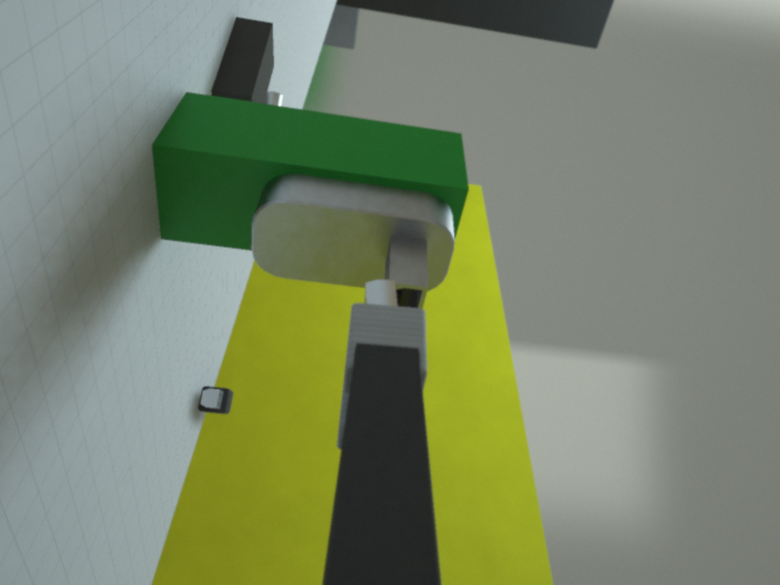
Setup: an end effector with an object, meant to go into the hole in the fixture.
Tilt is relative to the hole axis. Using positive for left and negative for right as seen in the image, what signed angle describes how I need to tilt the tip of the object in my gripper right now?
-5°
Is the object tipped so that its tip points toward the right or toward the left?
Its tip points toward the left.
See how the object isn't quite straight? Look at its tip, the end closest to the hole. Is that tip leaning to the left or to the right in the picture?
Left
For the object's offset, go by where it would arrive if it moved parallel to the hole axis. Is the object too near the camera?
Yes
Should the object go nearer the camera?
No
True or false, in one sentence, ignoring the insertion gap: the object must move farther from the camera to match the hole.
True, it must move farther from the camera.
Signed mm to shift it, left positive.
-7 mm
